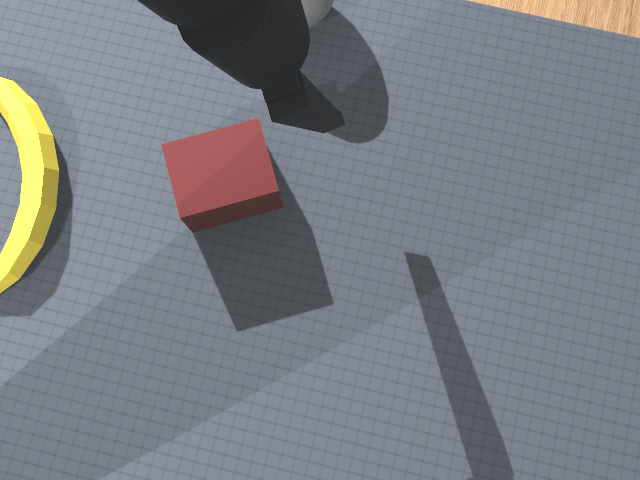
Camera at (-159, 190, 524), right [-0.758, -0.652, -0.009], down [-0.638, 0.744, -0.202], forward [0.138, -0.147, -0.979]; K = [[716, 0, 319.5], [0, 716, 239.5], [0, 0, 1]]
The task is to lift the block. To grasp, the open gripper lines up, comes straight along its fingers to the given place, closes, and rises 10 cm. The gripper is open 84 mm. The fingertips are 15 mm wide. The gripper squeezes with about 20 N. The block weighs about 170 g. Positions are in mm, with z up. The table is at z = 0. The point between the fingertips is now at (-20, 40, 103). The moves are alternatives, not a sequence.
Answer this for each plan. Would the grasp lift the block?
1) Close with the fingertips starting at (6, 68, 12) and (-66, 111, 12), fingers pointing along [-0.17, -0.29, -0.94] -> Yes
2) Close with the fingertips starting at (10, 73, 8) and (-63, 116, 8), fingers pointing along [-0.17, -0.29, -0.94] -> Yes
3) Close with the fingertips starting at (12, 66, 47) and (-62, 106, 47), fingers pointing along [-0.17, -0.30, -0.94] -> No
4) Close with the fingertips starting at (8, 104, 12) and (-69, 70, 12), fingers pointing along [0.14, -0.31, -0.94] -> No
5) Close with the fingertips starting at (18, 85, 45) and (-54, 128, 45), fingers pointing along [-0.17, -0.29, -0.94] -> Yes
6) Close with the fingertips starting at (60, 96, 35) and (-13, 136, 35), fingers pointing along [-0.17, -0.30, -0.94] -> No
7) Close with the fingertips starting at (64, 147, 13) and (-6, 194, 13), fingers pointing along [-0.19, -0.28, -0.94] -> No
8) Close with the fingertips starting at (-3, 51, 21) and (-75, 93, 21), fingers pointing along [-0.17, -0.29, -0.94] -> No
